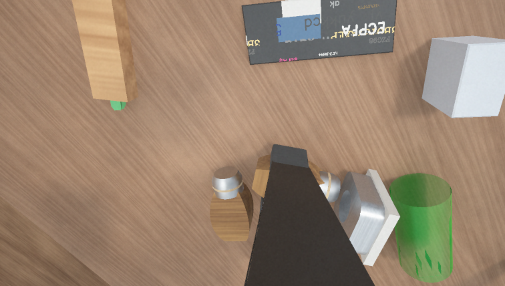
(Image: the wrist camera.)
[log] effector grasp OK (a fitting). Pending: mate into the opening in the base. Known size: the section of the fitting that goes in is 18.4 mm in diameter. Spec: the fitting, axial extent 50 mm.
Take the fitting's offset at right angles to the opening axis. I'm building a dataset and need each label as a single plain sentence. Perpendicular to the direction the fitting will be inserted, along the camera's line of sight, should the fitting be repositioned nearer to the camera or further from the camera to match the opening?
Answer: It should be repositioned nearer to the camera.
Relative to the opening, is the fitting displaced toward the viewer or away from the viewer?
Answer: Away from the viewer
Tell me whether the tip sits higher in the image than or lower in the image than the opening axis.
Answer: higher
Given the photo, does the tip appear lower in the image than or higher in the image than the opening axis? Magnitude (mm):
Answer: higher, 8 mm
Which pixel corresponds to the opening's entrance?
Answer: (344, 206)
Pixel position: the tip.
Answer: (336, 189)
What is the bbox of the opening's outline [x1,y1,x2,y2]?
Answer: [338, 190, 350, 222]
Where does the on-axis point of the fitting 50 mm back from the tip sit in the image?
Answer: (255, 173)
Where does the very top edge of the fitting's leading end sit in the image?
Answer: (338, 177)
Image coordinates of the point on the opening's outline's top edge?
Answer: (347, 190)
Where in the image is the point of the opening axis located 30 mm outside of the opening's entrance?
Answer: (294, 195)
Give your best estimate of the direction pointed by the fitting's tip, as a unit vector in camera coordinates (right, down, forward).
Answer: [0.98, 0.21, 0.07]
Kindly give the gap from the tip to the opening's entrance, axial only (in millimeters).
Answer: 5 mm
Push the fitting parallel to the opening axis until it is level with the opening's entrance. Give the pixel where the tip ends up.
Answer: (344, 191)
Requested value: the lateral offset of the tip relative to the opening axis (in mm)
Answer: 9 mm
